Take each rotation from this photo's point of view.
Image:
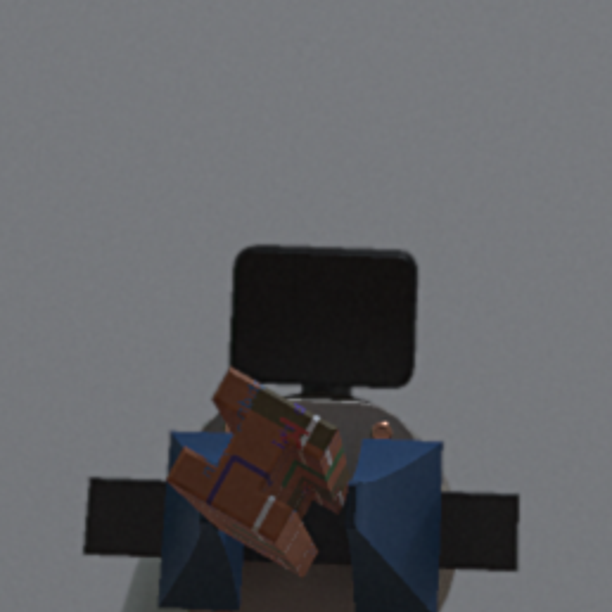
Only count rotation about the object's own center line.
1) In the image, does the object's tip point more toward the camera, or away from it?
Toward

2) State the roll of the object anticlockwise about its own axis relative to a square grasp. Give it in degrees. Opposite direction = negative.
-27
